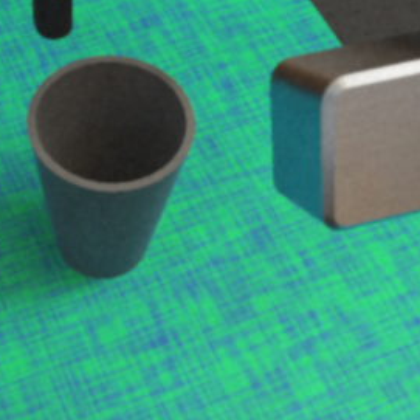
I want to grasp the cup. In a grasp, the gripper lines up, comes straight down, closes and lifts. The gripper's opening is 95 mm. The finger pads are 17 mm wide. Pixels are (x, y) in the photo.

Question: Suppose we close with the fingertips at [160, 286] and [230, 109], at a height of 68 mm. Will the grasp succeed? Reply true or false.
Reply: false
